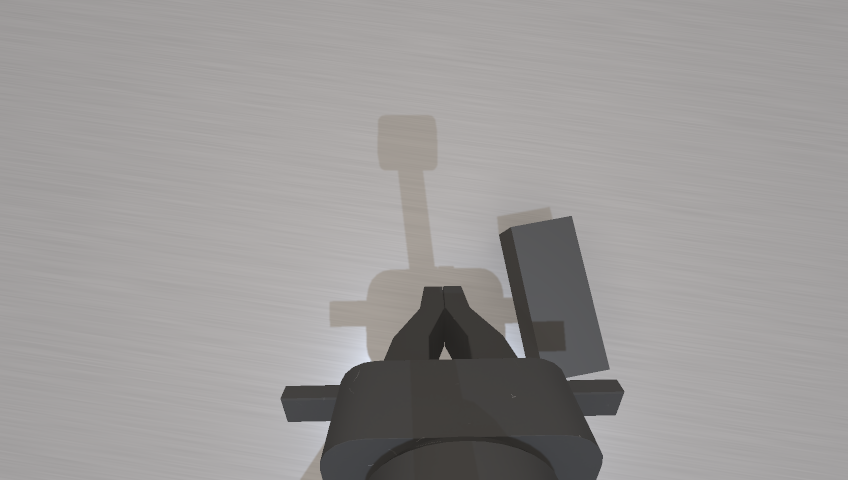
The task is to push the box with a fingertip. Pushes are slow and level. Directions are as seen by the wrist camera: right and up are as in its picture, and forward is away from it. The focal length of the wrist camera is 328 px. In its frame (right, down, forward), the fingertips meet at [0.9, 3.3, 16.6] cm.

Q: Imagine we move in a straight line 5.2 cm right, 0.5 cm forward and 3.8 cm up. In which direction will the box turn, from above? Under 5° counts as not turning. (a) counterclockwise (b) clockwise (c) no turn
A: b
